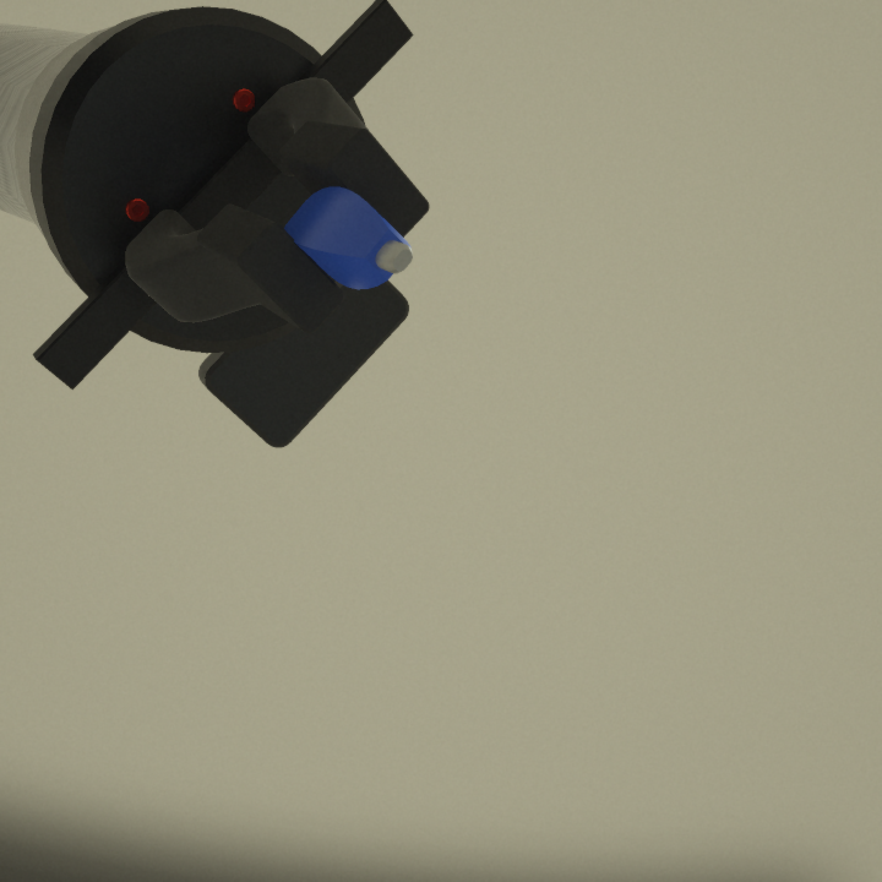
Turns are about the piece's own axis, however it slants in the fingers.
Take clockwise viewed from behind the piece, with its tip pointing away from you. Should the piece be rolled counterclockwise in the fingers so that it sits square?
Yes
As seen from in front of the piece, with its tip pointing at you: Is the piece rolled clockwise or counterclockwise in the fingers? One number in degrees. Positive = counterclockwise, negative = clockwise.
4
